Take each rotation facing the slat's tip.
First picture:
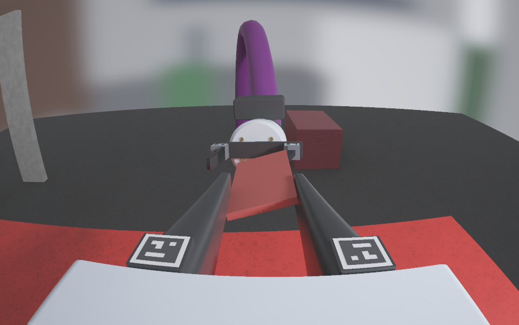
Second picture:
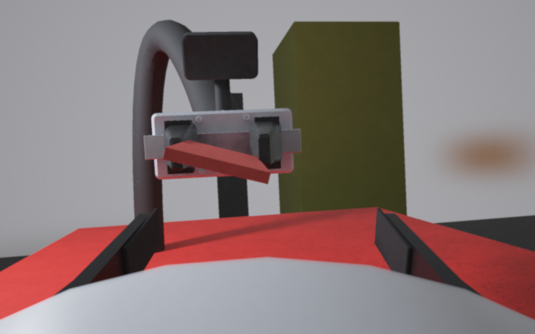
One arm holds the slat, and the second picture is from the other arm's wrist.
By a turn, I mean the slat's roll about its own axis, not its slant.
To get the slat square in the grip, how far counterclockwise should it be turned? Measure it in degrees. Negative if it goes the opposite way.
16.5
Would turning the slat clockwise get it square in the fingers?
No
